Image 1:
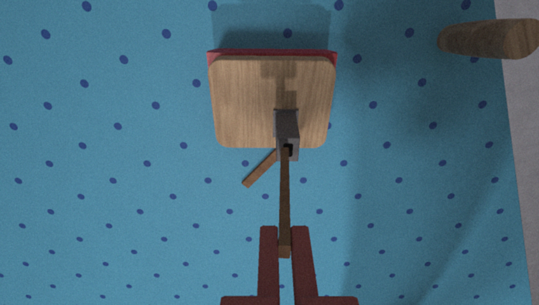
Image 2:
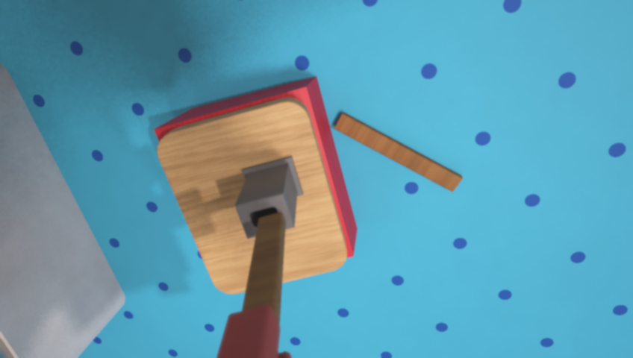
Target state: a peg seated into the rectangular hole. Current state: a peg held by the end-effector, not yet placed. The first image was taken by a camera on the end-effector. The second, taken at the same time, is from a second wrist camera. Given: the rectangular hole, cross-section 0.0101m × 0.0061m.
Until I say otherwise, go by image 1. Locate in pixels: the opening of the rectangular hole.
(287, 150)
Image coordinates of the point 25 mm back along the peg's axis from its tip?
(284, 180)
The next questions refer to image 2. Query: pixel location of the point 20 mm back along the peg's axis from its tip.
(268, 252)
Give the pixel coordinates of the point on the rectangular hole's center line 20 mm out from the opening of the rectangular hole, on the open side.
(257, 246)
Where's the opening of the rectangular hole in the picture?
(264, 217)
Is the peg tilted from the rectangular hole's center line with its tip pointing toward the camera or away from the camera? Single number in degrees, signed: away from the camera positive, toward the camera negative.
-2
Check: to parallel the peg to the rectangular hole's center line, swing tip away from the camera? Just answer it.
yes
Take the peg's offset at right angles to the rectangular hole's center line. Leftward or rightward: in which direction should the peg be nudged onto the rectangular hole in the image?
Leftward
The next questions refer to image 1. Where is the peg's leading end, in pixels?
(284, 153)
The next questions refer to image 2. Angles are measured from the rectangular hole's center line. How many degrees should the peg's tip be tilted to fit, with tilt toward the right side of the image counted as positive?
2°
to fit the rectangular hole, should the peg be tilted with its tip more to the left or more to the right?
right
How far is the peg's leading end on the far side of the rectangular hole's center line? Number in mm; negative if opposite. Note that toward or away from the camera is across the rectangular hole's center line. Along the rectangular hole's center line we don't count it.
1
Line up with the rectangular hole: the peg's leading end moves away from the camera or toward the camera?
toward
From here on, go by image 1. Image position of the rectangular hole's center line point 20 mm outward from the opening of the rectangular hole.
(289, 170)
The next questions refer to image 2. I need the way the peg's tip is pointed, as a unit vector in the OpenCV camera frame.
[-0.04, -0.39, 0.92]
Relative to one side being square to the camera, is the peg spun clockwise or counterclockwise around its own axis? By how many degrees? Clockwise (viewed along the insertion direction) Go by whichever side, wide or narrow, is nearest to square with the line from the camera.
24° counterclockwise
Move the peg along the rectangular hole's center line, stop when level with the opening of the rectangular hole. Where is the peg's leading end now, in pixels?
(272, 220)
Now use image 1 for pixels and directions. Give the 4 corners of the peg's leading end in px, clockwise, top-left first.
(280, 147), (288, 147), (288, 159), (280, 159)
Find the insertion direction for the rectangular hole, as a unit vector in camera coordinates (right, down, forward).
[0.00, -0.57, 0.82]
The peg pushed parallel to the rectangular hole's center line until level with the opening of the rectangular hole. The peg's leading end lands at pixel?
(284, 153)
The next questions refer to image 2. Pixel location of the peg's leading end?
(272, 220)
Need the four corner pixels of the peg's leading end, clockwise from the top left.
(258, 218), (282, 211), (286, 223), (262, 229)
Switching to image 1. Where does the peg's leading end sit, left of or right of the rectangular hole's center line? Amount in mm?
2 mm left
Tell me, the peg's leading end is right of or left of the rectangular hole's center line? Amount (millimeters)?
2 mm left
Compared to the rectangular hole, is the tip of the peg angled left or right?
Right.
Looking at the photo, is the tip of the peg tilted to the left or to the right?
To the right.
